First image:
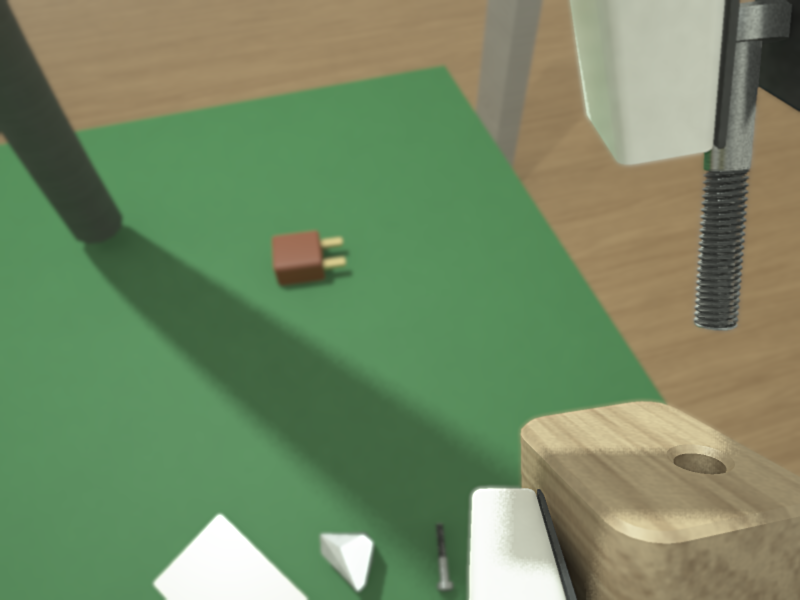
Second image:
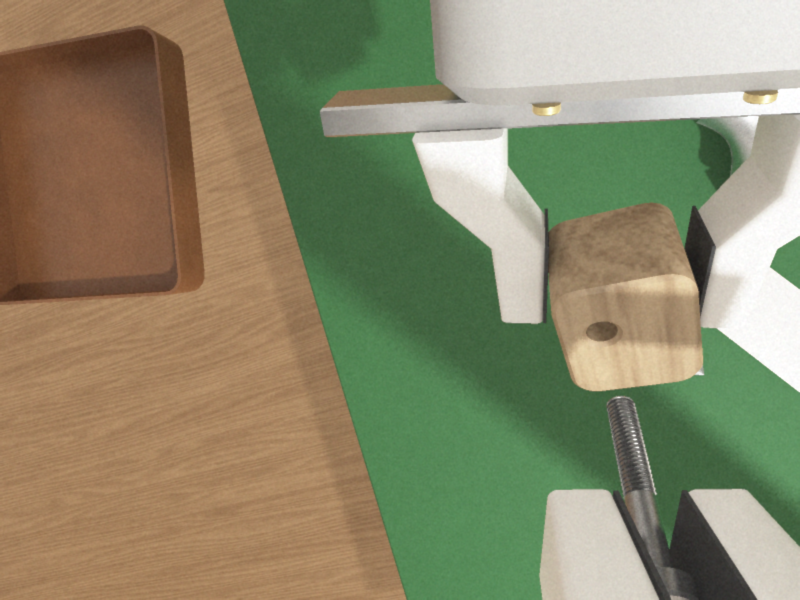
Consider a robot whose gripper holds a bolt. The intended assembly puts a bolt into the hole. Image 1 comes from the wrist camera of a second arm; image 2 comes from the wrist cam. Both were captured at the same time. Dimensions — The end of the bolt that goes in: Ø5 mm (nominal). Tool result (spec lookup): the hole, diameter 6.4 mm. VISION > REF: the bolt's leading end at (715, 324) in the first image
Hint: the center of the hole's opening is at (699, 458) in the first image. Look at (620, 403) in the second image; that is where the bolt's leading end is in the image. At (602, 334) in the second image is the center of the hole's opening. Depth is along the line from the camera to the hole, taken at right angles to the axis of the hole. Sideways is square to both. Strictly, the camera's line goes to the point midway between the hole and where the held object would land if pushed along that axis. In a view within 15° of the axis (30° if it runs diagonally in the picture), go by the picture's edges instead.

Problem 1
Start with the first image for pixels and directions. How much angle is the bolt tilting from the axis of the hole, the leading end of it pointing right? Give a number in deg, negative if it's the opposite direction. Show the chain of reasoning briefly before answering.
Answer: Leading end at (715, 324)
30 mm back along its center line: (734, 62)
If it were straight, that would be at (731, 64)
The difference has a component of 3.1 px right
At about 10.61 px/mm, that's 3.1 / 10.61 = 0.3 mm
Its back end leans asin(0.3 / 30) = 1° that way, so its leading end points left
Answer: -1
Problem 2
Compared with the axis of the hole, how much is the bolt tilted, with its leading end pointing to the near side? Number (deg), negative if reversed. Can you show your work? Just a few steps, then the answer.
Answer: Leading end at (715, 324)
30 mm back along its center line: (734, 62)
If it were straight, that would be at (731, 64)
The difference has a component of 2.4 px to the near side
At about 1.2 px/mm, that's 2.4 / 1.2 = 2.0 mm
Its back end leans asin(2.0 / 30) = 4° that way, so its leading end points to the far side
Answer: -4
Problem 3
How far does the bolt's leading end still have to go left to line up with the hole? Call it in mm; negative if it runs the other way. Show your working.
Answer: Leading end at (715, 324), hole at (699, 458)
Gap along the axis ≈ 19.5 mm
Pushed straight in, it lands at (706, 470)
Its miss has a component of 7.3 px right
Scale that way ≈ 8.64 px/mm
Offset = 7.3 / 8.64 = 0.8 mm
Answer: 0.8
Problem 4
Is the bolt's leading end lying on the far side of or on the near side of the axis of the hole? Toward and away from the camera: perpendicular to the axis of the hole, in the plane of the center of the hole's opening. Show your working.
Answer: The first image: leading end at (715, 324), hole at (699, 458)
The second image: leading end at (620, 403), hole at (602, 334)
Let g be the gap along the axis, d the offset away from the first image's camera, and s the offset to the right in the first image
s ≈ 0.8 mm
In the first image it looks 16.2 mm out along the axis: 0.9 g + 0.45 d = 16.2
In the second image it looks 1.2 mm across the axis (right is positive): -0.62 d - 0.78 s = 1.2
Solving: g = 19.5 mm, d = -2.9 mm
Answer: Near side
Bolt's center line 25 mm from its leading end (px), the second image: (648, 536)
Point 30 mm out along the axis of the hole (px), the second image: (622, 463)
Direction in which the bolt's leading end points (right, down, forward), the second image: [0.11, -0.66, 0.74]
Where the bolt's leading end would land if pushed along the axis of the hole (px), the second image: (606, 325)
